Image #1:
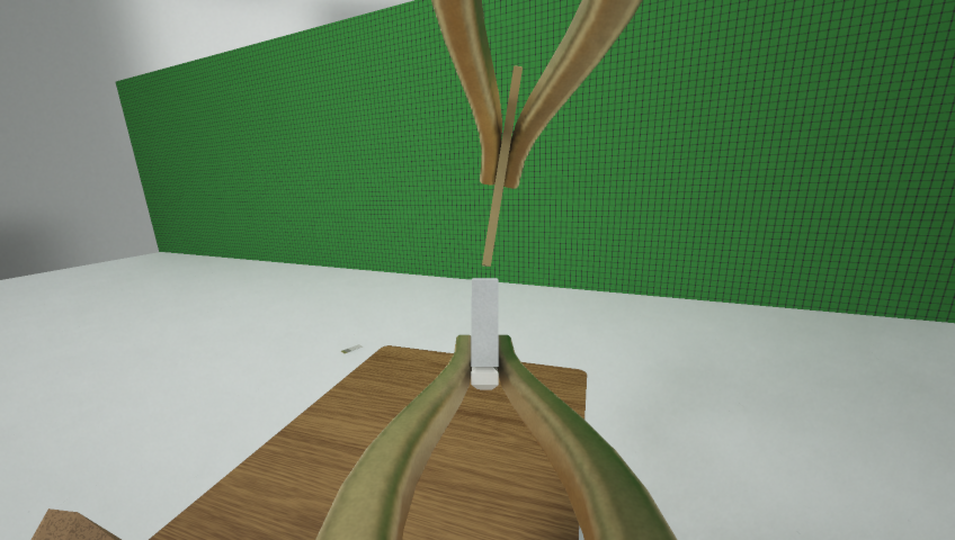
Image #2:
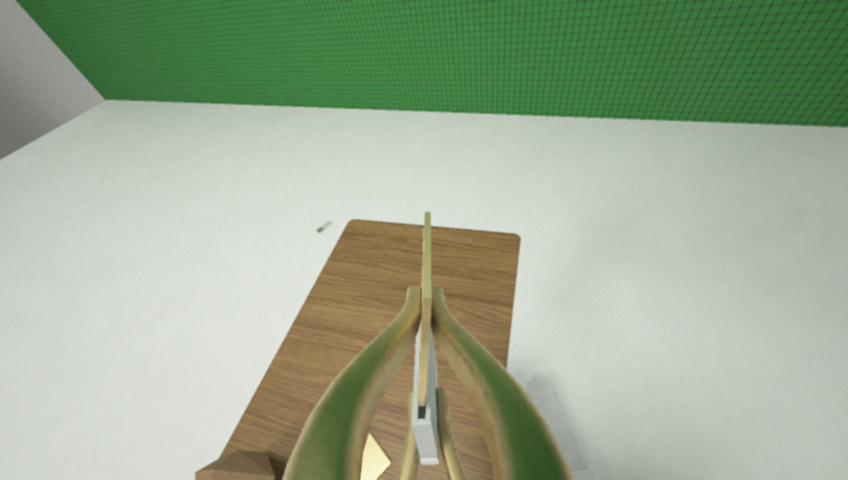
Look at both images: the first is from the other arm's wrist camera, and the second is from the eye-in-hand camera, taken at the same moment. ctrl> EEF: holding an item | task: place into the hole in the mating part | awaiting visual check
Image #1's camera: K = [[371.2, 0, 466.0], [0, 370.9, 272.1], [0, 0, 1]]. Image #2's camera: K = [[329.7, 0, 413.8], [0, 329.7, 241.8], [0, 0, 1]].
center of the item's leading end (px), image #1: (485, 266)
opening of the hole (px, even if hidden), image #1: (484, 282)
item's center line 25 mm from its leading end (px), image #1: (495, 205)
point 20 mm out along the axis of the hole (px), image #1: (484, 233)
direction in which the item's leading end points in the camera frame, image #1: [-0.16, 0.99, 0.02]
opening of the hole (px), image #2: (422, 365)
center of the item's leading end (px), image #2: (422, 352)
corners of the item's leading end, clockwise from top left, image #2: (420, 311), (425, 311), (424, 406), (418, 406)
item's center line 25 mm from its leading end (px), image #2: (424, 319)
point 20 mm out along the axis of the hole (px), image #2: (417, 337)
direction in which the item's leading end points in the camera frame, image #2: [-0.02, 0.82, 0.57]
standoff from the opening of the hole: 0.007 m
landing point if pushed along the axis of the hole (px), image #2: (424, 361)
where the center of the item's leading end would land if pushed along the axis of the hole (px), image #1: (485, 283)

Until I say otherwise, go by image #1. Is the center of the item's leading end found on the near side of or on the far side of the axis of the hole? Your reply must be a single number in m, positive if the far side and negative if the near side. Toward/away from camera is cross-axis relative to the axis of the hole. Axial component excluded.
+0.002

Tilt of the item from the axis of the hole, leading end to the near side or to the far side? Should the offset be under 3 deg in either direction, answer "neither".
far side

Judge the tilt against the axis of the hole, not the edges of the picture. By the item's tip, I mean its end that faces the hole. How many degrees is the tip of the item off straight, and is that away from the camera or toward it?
5°, away from the camera

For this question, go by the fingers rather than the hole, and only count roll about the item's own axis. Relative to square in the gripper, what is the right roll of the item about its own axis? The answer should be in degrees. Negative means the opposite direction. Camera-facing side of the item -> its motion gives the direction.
0

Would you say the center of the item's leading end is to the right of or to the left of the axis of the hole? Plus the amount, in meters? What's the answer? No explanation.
right, 0.001 m

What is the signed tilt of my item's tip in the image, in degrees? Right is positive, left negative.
-9°

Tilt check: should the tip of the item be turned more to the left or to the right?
right

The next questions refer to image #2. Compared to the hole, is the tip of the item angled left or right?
Left.

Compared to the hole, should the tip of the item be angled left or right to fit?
Right.

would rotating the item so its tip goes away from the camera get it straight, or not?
no
